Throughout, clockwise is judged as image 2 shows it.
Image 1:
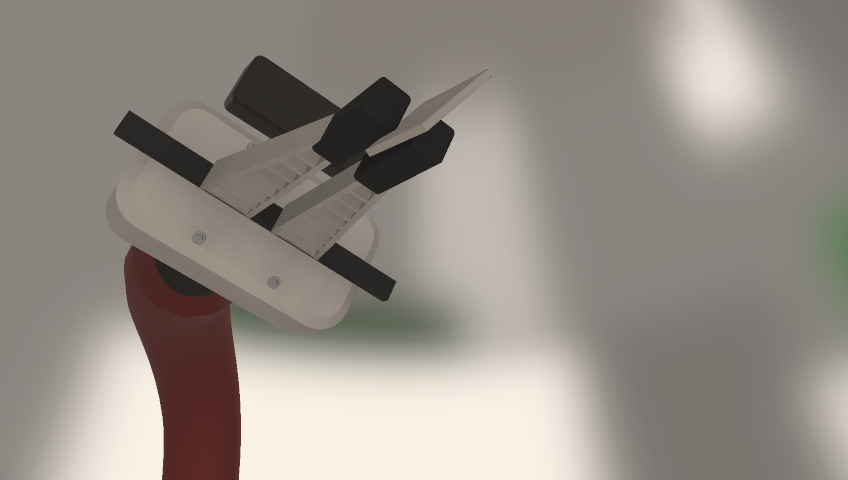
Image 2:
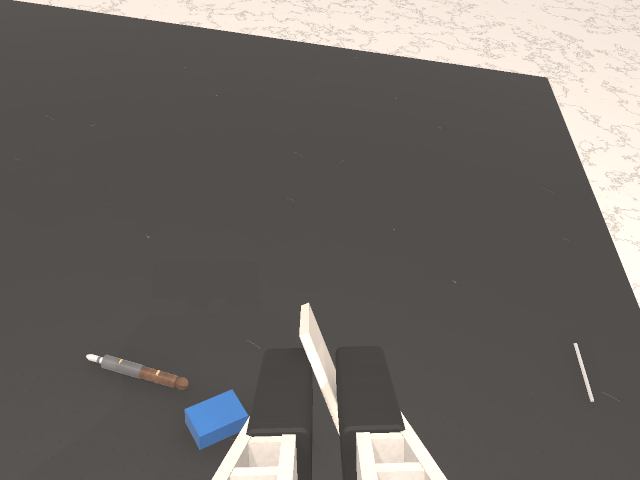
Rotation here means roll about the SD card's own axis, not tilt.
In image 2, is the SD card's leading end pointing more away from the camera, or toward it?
away
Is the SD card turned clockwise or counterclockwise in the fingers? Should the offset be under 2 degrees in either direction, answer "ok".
counterclockwise
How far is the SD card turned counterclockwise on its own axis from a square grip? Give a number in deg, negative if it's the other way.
+20
